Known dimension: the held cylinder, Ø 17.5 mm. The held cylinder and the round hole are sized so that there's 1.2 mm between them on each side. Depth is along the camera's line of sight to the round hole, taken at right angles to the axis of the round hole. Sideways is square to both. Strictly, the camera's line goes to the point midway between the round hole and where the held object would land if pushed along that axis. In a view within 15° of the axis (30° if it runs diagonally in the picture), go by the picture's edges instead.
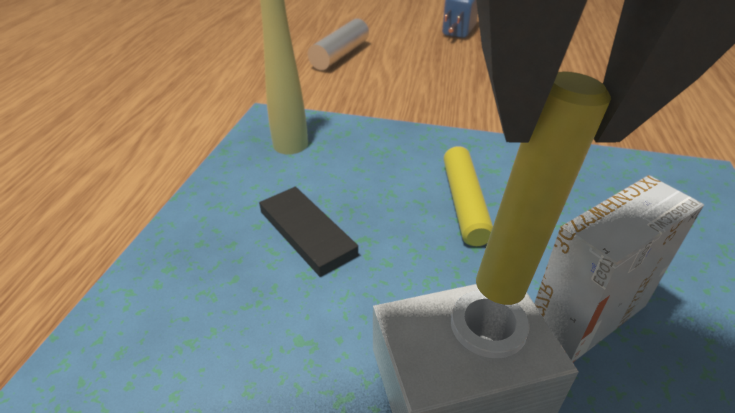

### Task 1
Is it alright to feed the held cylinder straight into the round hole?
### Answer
Not yet. Tilt the held cylinder's back end 4.2° to the left and 3.2° toward the viewer, pivoting on its tip. Shift the held cylinder 4.2 mm away from the viewer. Then guide it straight in.
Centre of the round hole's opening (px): (490, 318)
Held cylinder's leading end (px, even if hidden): (499, 289)
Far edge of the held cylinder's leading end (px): (502, 276)
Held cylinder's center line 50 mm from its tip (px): (543, 173)
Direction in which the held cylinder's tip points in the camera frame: [-0.09, 0.78, 0.63]
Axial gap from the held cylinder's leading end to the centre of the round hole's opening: 22.5 mm
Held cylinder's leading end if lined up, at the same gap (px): (500, 280)
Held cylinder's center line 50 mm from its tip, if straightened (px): (529, 174)
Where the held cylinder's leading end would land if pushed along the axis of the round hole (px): (489, 327)
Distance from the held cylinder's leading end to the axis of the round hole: 4.2 mm
